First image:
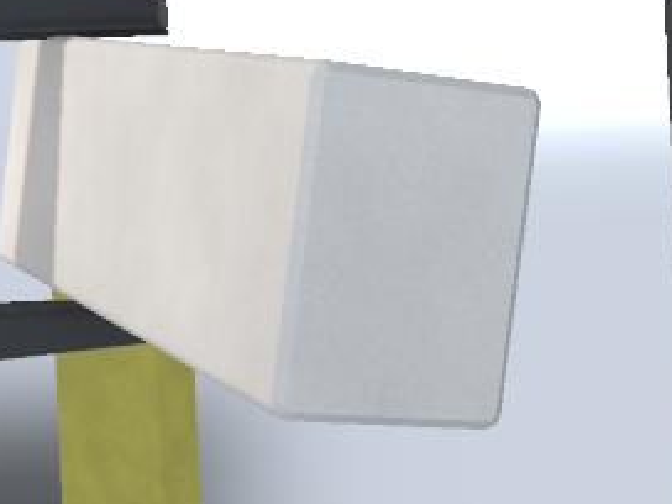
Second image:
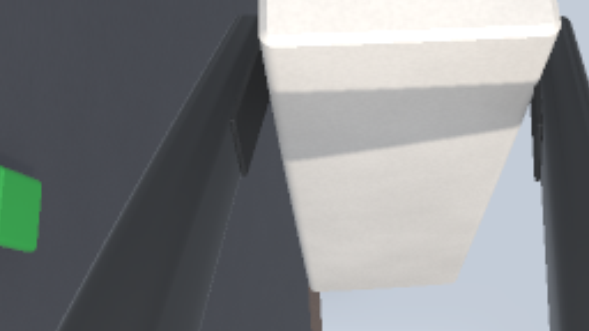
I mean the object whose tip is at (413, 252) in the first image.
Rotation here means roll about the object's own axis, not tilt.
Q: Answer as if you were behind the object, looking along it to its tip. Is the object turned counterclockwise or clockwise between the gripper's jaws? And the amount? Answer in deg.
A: Counterclockwise, 7 degrees

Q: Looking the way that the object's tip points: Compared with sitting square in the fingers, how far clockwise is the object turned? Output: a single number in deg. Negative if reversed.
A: -7

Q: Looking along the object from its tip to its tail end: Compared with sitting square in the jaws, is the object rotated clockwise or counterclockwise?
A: Clockwise

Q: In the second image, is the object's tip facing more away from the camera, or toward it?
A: Away
